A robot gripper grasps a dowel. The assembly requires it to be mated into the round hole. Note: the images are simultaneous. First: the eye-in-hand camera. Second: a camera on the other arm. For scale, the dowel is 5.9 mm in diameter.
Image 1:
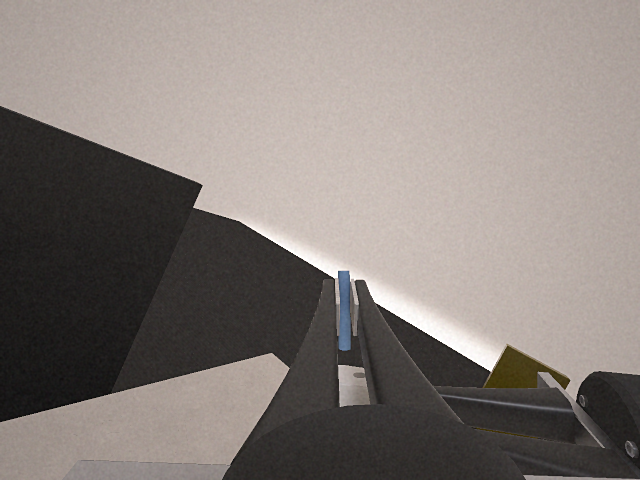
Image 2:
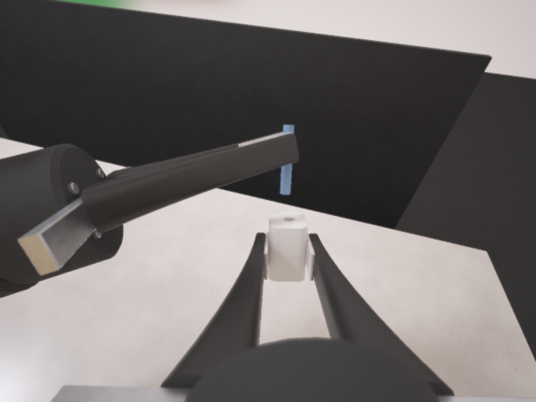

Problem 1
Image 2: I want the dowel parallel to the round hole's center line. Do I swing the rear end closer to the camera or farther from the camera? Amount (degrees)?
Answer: closer, 2°

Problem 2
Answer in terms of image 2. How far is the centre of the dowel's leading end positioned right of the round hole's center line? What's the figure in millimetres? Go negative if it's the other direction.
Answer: -3

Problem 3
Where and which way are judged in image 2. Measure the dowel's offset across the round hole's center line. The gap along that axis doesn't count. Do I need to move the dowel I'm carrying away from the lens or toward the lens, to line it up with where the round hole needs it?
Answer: I need to move it toward the lens.

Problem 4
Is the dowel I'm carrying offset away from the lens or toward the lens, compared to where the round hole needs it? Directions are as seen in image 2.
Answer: It's offset away from the lens.
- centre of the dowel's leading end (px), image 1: (344, 348)
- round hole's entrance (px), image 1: (359, 375)
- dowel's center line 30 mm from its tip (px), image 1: (343, 288)
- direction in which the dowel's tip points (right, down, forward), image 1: [0.01, 1.00, -0.02]
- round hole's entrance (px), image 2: (289, 219)
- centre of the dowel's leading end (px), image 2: (285, 193)
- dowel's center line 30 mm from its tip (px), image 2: (287, 141)
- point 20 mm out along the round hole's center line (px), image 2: (290, 185)
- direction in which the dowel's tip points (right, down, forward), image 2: [-0.03, 0.97, 0.26]
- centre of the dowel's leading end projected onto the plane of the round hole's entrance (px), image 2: (284, 214)
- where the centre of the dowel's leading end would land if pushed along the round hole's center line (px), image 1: (344, 374)
